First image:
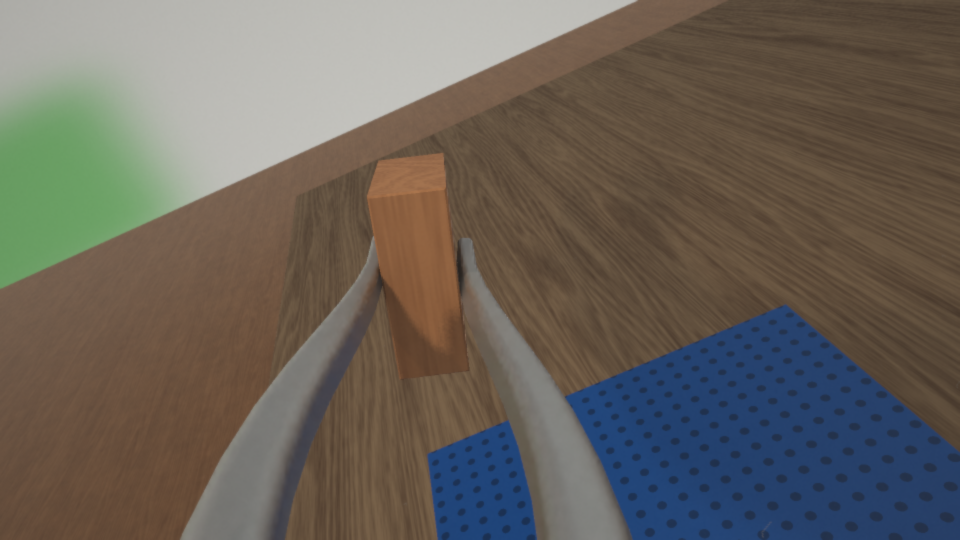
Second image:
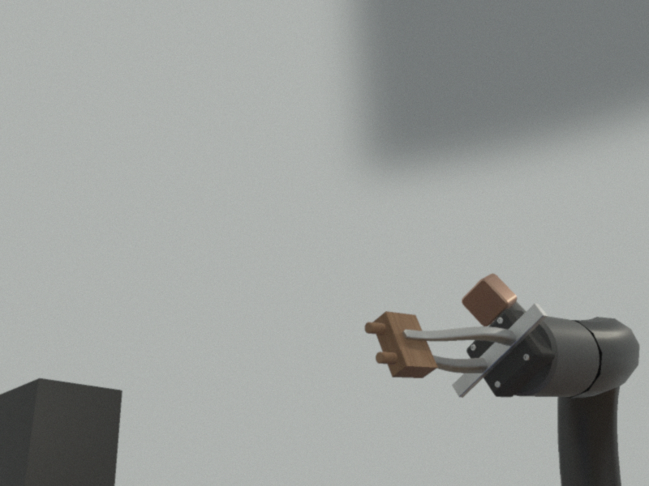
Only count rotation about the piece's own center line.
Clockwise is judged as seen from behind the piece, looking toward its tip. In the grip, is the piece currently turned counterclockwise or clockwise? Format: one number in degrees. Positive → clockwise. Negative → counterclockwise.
-9.6

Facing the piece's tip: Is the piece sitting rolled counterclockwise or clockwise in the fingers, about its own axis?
clockwise

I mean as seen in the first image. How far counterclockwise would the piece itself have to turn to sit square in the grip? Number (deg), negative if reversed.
-9.6
